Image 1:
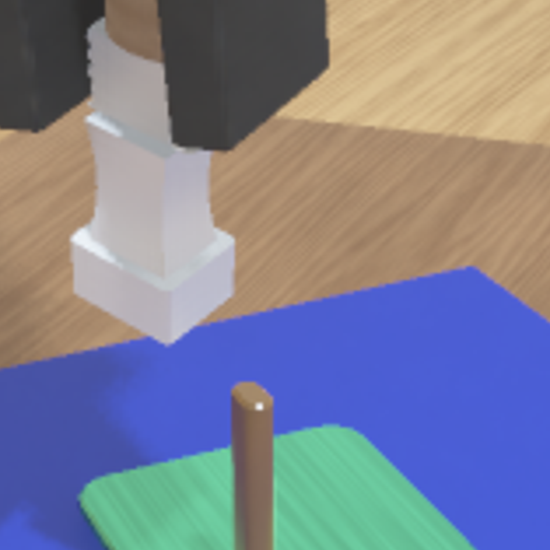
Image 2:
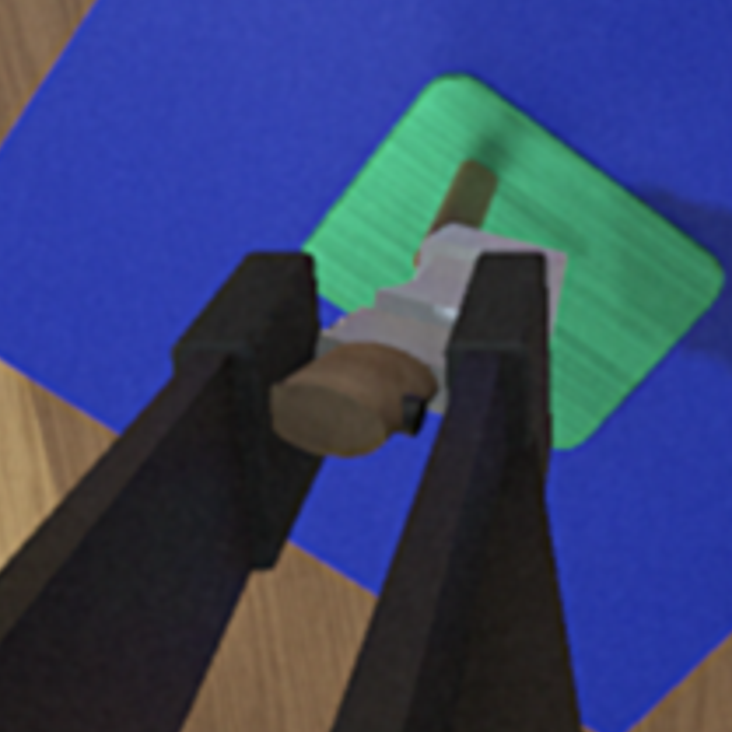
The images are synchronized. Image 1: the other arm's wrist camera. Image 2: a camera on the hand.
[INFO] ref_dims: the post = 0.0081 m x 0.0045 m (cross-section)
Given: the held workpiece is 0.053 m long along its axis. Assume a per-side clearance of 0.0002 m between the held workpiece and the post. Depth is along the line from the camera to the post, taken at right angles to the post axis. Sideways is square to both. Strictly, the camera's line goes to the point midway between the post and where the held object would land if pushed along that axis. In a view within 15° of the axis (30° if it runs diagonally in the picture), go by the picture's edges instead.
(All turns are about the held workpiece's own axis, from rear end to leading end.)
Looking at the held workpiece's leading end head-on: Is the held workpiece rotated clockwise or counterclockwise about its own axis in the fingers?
Counterclockwise
